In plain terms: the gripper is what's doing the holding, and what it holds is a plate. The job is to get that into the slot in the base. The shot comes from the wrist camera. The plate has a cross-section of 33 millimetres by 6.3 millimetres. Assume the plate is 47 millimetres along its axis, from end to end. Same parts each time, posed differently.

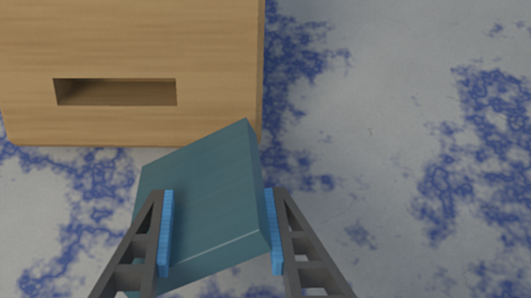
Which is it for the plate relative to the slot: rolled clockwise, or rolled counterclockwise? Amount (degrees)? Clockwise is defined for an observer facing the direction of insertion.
27° counterclockwise
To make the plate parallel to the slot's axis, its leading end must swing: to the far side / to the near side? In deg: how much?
1° to the far side
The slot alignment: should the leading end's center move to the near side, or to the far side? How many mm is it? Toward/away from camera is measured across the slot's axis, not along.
3.3 mm to the near side
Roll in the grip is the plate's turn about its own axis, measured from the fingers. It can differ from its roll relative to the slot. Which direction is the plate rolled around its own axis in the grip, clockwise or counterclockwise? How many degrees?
27° counterclockwise
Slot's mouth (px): (115, 92)
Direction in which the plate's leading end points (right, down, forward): [-0.01, -0.55, 0.84]

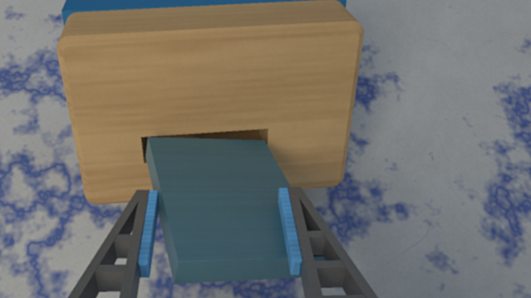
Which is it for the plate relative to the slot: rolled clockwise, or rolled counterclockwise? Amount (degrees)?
11° clockwise
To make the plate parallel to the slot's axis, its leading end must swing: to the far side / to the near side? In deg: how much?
2° to the far side
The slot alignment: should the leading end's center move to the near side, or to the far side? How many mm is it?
0.7 mm to the far side
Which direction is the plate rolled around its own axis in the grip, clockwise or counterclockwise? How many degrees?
11° clockwise
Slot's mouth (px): (205, 146)
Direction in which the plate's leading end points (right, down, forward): [-0.22, -0.57, 0.79]
